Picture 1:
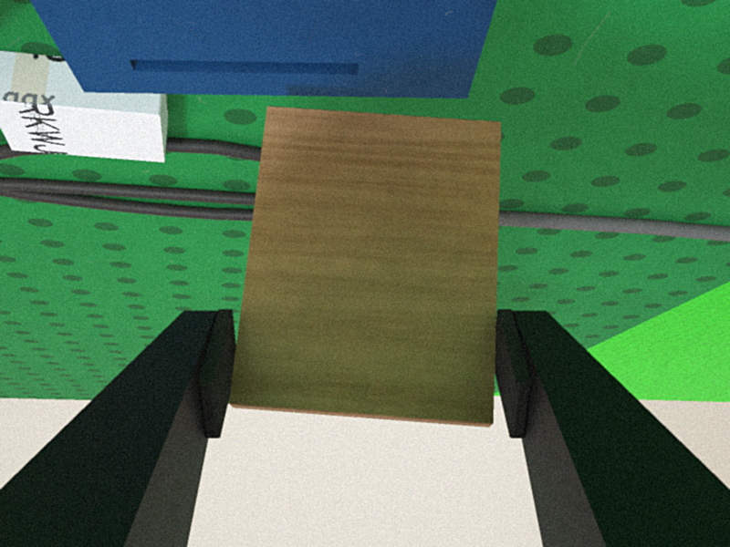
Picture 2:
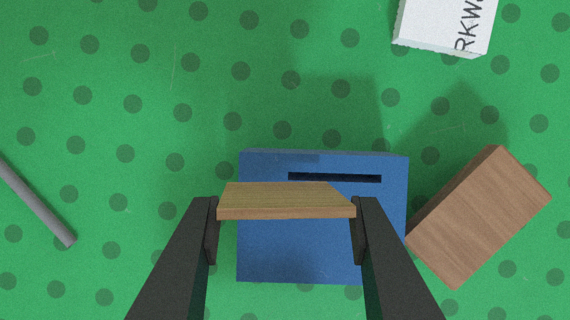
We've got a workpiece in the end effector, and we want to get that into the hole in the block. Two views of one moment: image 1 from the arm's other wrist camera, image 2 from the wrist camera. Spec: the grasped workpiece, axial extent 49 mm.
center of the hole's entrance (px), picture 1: (245, 67)
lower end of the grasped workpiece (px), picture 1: (383, 117)
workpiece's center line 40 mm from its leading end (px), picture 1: (365, 354)
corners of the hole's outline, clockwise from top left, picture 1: (129, 59), (358, 63), (357, 74), (134, 71)
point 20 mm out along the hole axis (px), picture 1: (240, 174)
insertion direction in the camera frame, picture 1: [0.00, -0.95, 0.30]
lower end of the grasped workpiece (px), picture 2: (277, 185)
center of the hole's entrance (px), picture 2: (334, 177)
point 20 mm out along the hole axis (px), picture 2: (341, 183)
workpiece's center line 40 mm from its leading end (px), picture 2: (284, 206)
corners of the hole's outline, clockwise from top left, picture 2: (288, 171), (381, 174), (381, 183), (287, 180)
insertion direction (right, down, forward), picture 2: [0.00, -0.07, 1.00]
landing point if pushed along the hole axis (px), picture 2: (277, 182)
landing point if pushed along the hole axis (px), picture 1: (383, 60)
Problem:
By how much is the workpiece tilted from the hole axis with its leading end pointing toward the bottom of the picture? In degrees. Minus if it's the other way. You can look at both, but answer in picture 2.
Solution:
-1
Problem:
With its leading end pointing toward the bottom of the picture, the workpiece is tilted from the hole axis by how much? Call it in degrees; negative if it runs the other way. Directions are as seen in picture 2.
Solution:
-1
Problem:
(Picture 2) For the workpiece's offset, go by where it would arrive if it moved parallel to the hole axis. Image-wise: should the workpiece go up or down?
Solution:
Up
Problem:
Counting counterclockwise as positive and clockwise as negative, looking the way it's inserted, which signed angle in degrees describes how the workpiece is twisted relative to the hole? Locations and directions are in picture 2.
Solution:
2°
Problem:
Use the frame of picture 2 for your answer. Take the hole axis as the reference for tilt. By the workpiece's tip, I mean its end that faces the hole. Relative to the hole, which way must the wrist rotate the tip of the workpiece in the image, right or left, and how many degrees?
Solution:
Right, 4 degrees
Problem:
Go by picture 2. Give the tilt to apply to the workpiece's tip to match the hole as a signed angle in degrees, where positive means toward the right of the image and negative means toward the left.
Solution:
+4°
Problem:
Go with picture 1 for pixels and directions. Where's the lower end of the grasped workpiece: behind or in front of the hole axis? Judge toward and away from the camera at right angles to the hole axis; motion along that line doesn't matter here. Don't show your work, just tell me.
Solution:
in front
